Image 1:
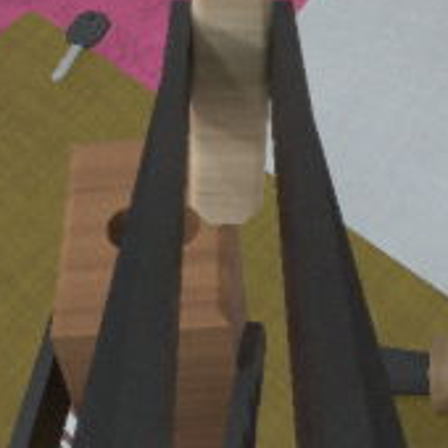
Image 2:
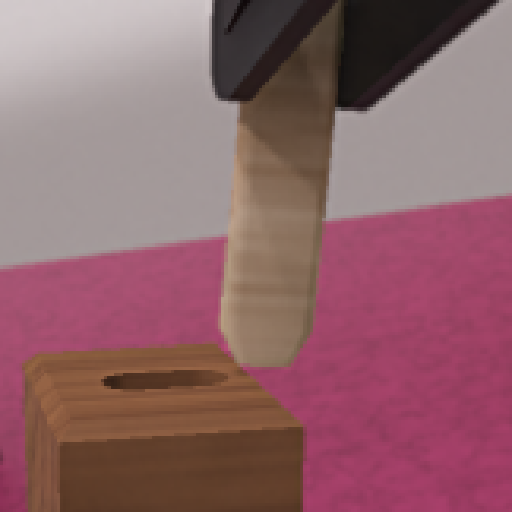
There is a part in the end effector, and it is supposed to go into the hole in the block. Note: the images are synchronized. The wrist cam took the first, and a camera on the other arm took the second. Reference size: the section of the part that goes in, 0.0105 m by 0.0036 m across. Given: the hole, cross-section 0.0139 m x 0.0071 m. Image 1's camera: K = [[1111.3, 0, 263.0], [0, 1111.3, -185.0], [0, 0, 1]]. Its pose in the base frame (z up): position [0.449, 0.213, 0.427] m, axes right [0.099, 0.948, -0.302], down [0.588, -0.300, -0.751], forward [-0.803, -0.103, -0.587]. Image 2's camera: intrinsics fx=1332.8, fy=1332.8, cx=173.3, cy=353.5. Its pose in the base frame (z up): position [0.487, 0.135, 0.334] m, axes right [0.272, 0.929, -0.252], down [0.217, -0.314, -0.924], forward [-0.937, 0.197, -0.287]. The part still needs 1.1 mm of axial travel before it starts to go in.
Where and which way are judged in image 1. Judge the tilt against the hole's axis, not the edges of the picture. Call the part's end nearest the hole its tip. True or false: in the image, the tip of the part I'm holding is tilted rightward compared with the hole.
False
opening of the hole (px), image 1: [153, 226]
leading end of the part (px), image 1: [226, 217]
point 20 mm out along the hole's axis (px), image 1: [137, 142]
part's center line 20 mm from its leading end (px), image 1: [229, 132]
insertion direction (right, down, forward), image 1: [0.05, 0.80, 0.60]
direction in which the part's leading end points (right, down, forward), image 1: [-0.04, 0.80, 0.60]
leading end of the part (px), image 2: [262, 363]
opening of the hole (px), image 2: [165, 379]
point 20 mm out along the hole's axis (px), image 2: [164, 195]
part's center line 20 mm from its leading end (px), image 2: [280, 182]
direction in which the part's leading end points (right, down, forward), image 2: [-0.08, 0.97, 0.22]
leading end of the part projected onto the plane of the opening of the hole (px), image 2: [262, 373]
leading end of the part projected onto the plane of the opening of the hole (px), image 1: [227, 222]
